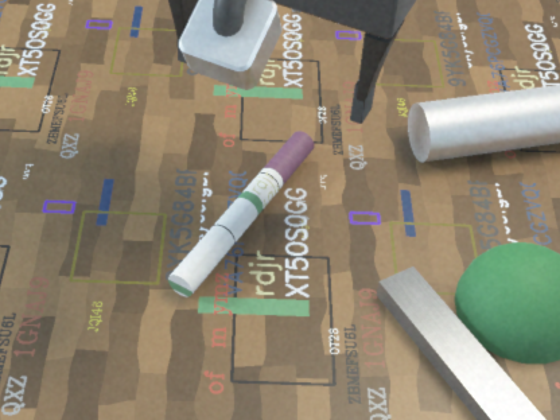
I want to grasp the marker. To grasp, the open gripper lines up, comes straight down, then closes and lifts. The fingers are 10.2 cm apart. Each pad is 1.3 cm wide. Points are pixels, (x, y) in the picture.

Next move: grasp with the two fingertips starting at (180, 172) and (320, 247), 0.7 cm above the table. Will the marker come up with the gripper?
Yes.
